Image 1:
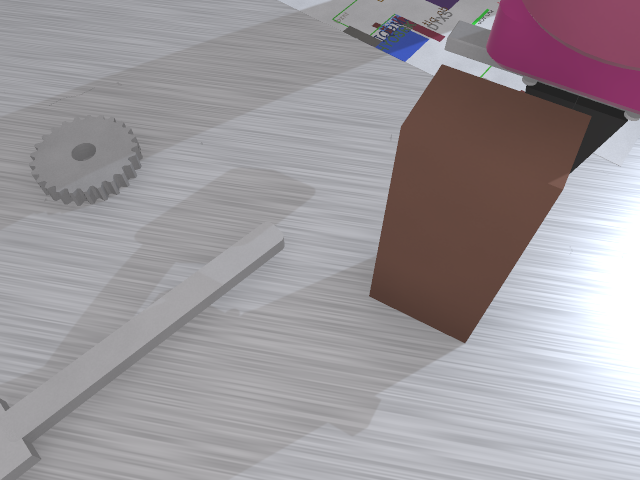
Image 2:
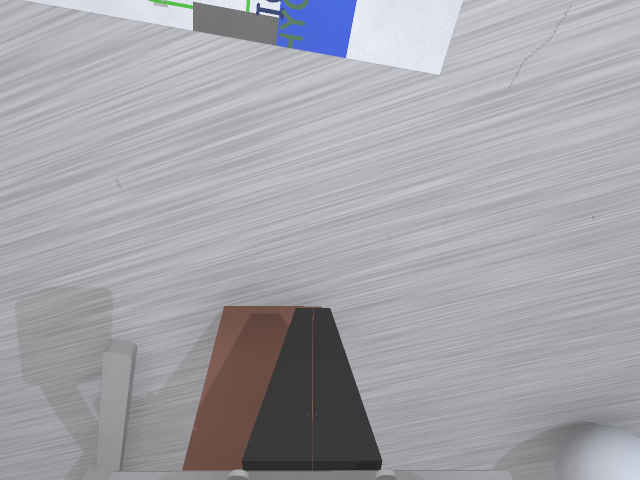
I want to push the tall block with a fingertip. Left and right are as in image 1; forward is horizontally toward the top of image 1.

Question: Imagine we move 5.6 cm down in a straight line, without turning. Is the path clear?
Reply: No.
